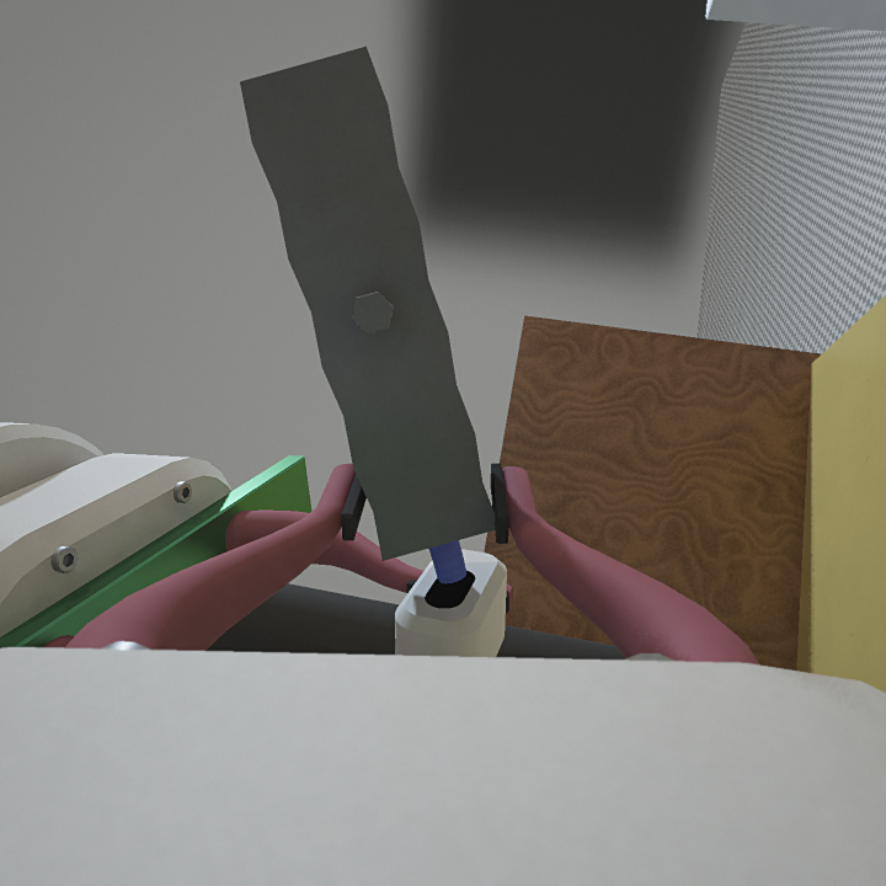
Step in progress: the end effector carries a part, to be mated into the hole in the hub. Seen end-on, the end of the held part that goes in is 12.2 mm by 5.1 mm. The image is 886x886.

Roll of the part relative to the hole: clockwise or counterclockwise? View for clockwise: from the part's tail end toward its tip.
counterclockwise
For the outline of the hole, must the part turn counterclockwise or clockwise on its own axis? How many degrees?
clockwise, 23°
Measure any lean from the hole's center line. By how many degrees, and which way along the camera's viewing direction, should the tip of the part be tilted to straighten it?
5° away from the camera
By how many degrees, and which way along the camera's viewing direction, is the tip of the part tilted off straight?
5° toward the camera
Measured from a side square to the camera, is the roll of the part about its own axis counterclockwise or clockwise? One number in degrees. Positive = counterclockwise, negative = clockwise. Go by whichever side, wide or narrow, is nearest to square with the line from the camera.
-3
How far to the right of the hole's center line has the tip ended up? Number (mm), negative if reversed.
0
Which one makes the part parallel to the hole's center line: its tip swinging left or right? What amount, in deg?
left, 15°
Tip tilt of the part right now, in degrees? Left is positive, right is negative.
-15°
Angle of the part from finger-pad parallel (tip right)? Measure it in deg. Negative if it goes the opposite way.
16
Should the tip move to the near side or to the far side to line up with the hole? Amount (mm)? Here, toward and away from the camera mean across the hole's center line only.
0 mm
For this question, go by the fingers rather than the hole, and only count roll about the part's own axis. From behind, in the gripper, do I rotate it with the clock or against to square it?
with
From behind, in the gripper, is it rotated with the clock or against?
against
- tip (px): (451, 568)
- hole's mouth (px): (450, 587)
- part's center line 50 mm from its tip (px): (370, 288)
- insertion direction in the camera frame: [0.00, 0.94, 0.33]
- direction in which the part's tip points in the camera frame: [0.26, 0.94, 0.23]
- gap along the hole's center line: 4 mm
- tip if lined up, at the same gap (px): (450, 570)
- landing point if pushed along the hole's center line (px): (451, 586)
